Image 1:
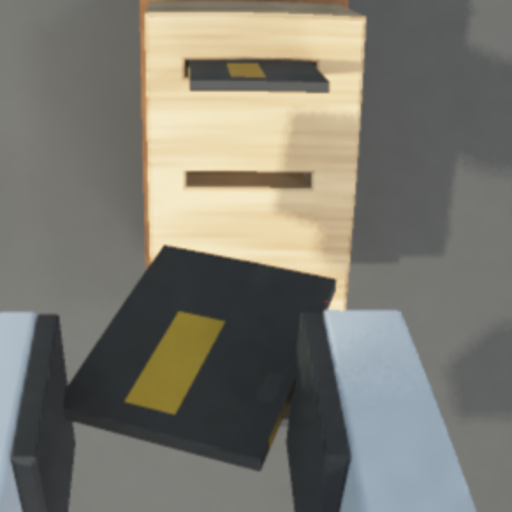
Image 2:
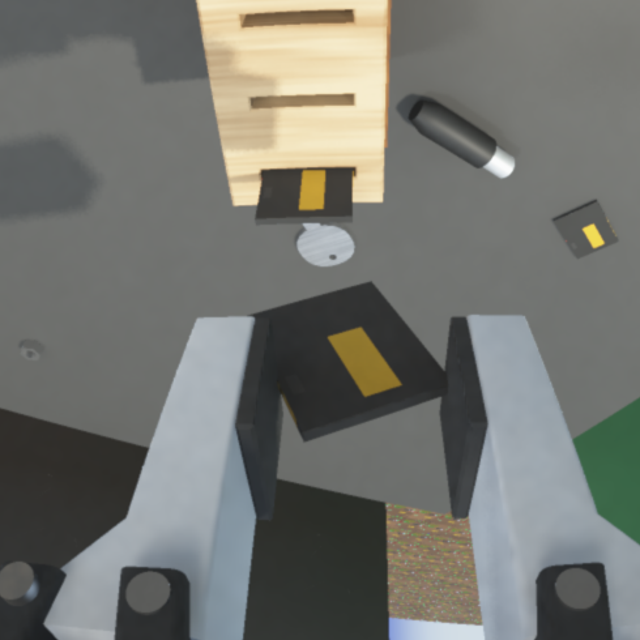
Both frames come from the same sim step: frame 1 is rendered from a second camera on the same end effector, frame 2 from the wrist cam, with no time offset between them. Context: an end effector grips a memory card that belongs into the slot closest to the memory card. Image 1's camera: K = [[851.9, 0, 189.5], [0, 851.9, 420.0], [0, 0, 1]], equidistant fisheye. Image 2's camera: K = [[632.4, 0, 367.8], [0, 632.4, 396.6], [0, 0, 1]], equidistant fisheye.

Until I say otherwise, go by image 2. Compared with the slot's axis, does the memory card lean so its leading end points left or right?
left
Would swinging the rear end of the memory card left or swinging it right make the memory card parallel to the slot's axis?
left
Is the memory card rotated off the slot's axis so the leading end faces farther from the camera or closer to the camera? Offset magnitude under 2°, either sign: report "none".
farther
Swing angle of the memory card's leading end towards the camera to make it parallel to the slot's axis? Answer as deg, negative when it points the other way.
19
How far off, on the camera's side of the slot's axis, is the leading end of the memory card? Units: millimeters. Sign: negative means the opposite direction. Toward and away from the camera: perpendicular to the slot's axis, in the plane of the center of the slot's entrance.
-5
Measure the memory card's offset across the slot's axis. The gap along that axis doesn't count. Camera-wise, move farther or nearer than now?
Nearer
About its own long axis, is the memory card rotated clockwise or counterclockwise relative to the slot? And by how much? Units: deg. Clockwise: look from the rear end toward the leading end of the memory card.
0°
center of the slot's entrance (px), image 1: (248, 180)
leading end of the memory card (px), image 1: (248, 266)
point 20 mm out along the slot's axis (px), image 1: (257, 211)
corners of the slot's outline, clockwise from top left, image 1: (185, 171), (312, 172), (311, 189), (185, 188)
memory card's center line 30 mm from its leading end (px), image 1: (160, 425)
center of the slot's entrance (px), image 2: (302, 101)
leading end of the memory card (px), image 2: (310, 301)
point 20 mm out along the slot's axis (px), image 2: (296, 147)
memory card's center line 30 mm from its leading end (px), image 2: (375, 404)
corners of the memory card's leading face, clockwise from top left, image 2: (246, 315), (370, 280), (371, 289), (248, 324)
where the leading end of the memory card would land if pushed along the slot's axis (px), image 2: (322, 120)
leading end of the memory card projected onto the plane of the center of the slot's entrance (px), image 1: (225, 151)
